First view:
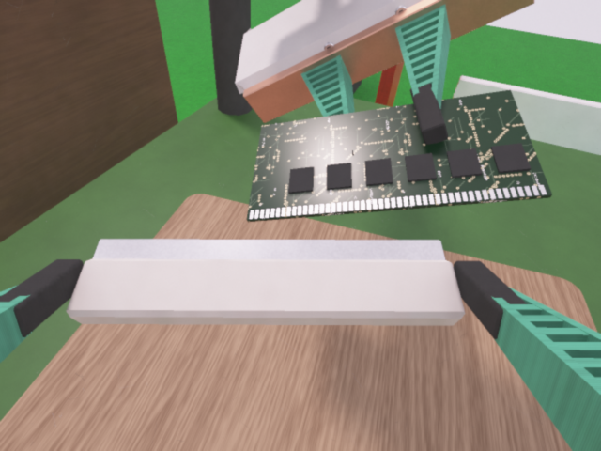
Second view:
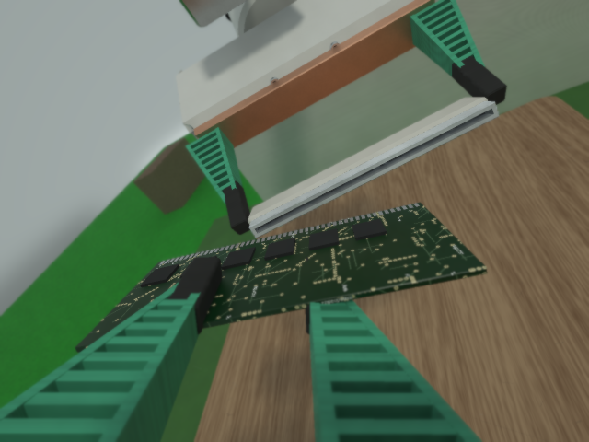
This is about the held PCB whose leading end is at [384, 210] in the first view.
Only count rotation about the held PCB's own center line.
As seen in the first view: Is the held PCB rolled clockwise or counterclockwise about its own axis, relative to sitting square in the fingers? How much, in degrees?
15° clockwise
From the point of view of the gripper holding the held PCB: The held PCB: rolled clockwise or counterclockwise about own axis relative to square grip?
counterclockwise
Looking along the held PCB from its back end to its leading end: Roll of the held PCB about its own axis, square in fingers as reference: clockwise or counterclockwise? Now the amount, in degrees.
15° counterclockwise
